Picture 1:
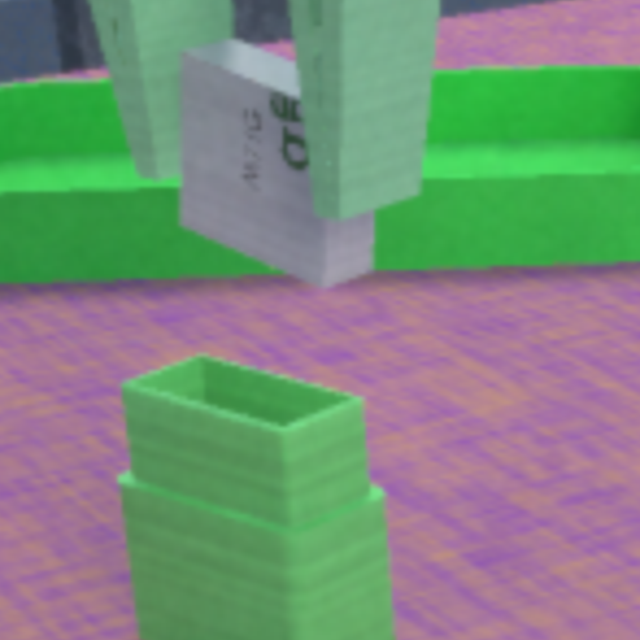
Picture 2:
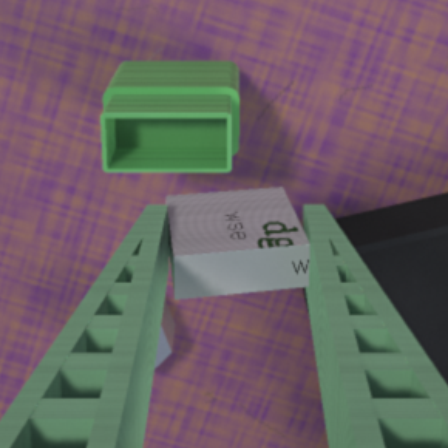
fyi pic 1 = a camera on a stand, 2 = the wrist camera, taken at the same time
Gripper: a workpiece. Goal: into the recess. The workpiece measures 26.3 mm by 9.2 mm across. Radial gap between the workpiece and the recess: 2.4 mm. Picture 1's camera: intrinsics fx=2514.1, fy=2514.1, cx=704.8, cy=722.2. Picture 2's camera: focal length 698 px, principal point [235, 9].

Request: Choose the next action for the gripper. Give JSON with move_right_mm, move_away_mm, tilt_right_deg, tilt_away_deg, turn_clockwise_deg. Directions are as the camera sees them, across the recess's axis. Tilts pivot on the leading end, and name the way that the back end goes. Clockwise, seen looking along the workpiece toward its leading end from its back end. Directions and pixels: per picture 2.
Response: {"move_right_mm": -16.0, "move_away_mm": -3.1, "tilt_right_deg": -9, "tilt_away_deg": 1, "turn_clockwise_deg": 0}
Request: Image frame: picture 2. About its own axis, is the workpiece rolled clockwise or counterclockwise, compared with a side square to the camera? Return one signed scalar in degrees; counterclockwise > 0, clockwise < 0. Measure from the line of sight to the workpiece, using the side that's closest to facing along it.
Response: -14.5
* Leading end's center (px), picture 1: [275, 248]
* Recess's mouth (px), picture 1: [240, 390]
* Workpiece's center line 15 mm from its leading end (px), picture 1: [278, 140]
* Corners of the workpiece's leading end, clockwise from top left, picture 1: [180, 225], [230, 209], [372, 271], [322, 289]
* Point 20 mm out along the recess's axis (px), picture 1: [226, 253]
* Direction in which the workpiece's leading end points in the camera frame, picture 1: [-0.11, 0.83, 0.54]
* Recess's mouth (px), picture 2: [166, 143]
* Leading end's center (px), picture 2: [225, 210]
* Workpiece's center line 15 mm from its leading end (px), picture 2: [235, 246]
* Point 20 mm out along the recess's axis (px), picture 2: [157, 179]
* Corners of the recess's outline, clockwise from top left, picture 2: [104, 118], [226, 118], [226, 168], [107, 168]
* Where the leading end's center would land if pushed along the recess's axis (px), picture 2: [226, 162]
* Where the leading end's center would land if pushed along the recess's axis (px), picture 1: [291, 423]
